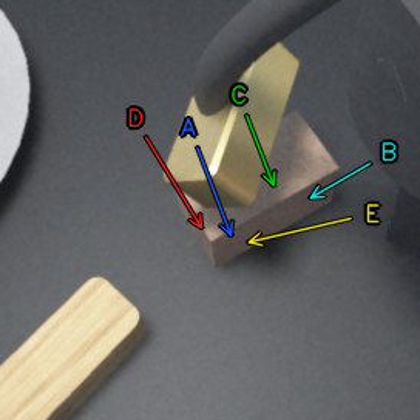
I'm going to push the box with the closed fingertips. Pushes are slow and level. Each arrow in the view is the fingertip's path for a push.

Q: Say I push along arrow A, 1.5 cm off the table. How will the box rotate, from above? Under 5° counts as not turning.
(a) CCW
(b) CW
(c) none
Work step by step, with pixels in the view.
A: The push goes from (197, 147) to (230, 234).
In the view, it goes mostly down.
The center of mass is at (255, 189).
The push's line passes left of the center of mass.
Pushing down, left of the center of mass, turns it counterclockwise.
Answer: a
